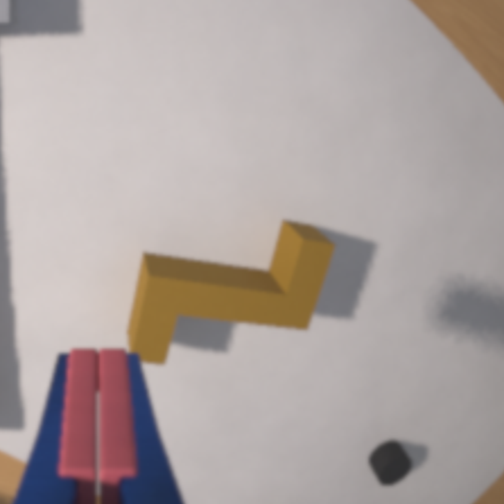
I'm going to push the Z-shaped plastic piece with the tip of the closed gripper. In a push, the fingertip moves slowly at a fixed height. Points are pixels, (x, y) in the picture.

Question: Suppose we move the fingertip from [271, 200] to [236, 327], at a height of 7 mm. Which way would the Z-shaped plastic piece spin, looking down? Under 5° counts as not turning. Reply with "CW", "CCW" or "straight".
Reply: CW
